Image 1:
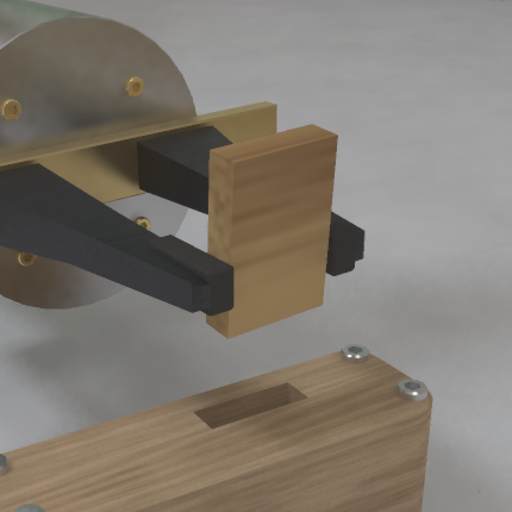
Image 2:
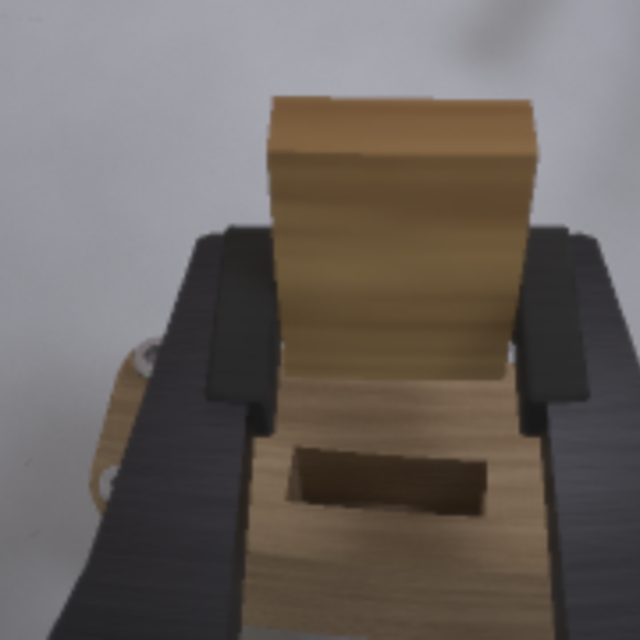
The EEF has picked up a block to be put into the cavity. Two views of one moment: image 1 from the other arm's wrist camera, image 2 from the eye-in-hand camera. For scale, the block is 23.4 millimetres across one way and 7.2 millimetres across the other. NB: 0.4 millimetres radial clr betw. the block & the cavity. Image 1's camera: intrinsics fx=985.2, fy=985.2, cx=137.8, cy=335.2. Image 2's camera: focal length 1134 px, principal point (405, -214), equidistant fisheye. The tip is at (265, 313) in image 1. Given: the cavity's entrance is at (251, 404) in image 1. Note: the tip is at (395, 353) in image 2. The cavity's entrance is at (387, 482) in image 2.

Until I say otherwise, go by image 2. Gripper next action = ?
Tilt the block's rear end 5° to the near side, pivoting on its tip. Roll it 5° clockwise, as seen from its rear end. Move the block 1.1 mm left and 5.7 mm to the near side. Then push it straight in.
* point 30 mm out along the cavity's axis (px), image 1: (251, 275)
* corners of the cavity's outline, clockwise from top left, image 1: (192, 411), (287, 382), (308, 397), (211, 429)
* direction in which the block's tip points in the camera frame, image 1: [0.02, 0.85, 0.52]
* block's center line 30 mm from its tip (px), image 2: (401, 168)
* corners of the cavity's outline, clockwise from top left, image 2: (293, 446), (487, 460), (485, 517), (284, 501)
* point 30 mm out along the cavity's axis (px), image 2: (385, 371)
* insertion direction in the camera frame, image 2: [-0.01, 0.85, 0.53]
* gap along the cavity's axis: 24.0 mm
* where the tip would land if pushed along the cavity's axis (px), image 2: (395, 443)
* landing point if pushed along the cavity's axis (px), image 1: (264, 417)
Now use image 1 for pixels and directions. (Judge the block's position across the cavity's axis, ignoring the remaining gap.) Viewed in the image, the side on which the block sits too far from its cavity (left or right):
Right
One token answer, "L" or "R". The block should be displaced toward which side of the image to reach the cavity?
L
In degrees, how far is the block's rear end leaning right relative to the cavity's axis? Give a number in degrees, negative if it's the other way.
2
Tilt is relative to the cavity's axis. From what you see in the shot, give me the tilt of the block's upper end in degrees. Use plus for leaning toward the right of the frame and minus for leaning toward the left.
2°
